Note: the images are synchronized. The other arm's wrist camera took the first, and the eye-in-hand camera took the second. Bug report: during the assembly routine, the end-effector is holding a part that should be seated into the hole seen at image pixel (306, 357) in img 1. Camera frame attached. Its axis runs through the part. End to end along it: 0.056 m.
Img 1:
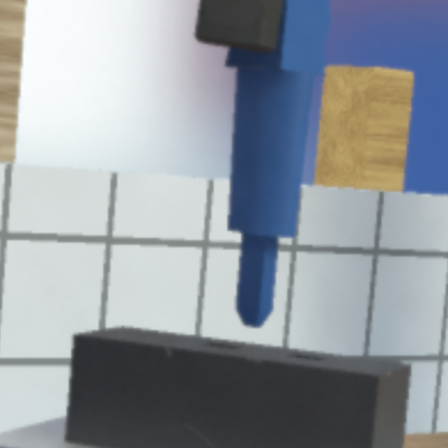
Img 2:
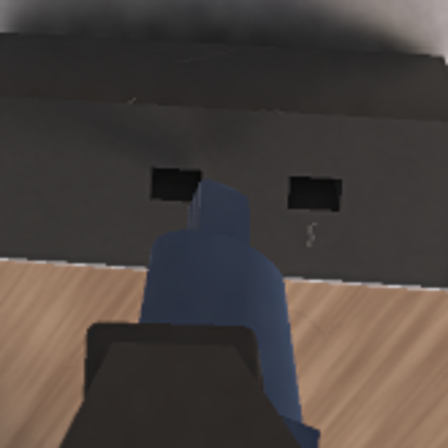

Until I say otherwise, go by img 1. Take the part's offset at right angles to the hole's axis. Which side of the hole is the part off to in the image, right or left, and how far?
Left, 6.3 mm
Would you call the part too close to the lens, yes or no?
No
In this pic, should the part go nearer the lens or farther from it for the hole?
Nearer
